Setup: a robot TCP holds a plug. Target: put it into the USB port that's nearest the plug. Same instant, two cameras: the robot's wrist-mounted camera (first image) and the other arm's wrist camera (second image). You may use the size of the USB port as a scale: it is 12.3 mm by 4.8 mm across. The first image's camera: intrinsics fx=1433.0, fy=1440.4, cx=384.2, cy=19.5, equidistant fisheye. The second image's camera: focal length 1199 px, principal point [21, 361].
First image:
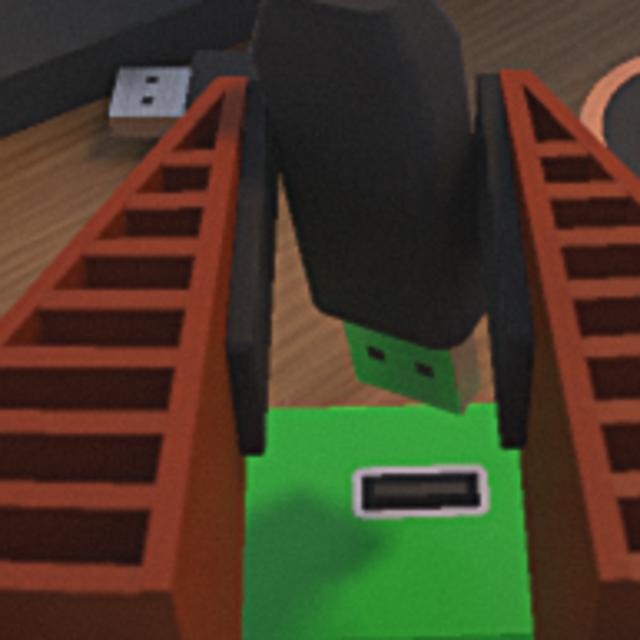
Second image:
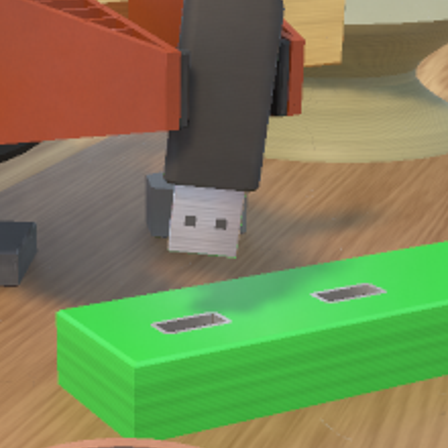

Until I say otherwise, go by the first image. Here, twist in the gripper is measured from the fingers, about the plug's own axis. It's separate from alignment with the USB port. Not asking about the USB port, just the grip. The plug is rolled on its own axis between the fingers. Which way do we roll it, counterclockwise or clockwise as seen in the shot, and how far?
Counterclockwise, 31°

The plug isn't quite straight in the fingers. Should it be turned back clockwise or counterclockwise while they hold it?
It should be turned back counterclockwise, 31 degrees.

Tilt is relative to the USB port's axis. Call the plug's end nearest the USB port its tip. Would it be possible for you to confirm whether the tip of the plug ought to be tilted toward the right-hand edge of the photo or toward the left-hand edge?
It ought to be tilted toward the left-hand edge.

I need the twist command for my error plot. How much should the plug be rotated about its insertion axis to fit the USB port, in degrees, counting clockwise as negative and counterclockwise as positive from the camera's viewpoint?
31°

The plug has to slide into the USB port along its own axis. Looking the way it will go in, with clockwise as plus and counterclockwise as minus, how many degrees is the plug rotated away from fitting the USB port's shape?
+31°

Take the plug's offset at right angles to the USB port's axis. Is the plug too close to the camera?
No.

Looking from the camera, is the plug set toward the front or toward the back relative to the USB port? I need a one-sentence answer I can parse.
It is set toward the back.
